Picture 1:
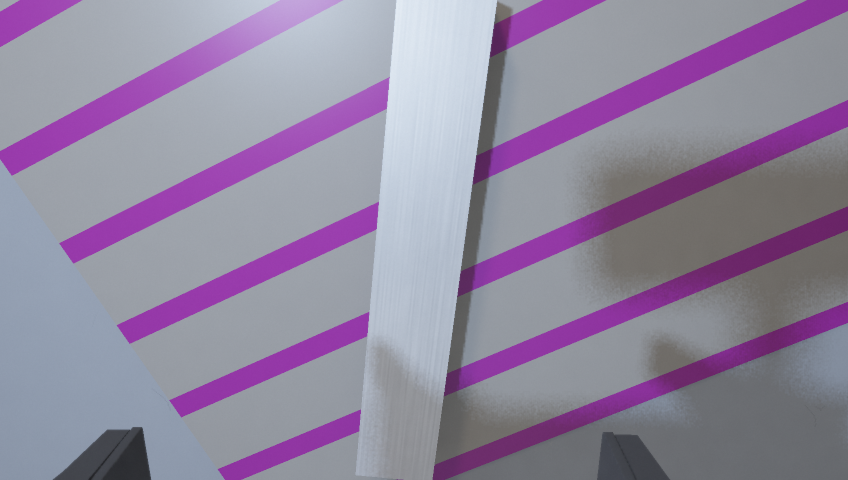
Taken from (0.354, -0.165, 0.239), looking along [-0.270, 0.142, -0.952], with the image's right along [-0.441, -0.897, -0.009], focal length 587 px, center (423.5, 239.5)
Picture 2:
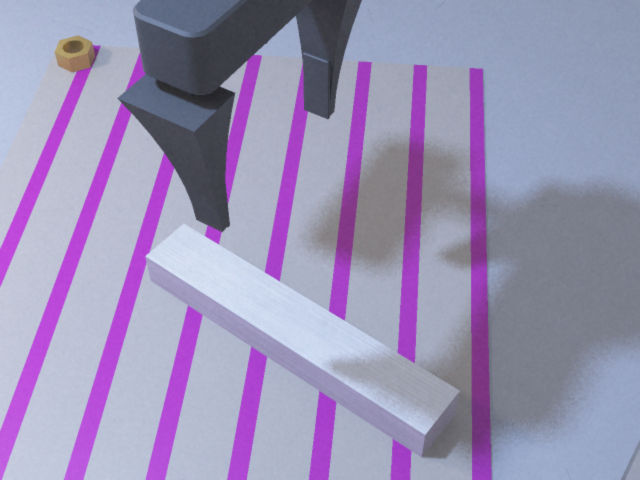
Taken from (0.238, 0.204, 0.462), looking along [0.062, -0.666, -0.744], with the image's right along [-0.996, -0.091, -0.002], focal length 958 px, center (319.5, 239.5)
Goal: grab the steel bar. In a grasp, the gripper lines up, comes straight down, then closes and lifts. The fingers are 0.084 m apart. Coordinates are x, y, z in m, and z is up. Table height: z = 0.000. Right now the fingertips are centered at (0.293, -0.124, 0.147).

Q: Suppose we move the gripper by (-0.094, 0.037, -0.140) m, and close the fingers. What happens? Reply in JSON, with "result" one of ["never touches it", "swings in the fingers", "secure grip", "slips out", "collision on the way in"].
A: {"result": "swings in the fingers"}

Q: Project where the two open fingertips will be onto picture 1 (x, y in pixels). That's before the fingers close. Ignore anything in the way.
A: (334, 442) and (514, 444)

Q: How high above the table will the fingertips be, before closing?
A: 0.007 m

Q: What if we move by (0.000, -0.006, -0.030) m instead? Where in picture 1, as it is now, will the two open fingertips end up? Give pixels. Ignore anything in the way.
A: (227, 364) and (585, 367)

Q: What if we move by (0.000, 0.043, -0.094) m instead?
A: (169, 326) and (408, 328)
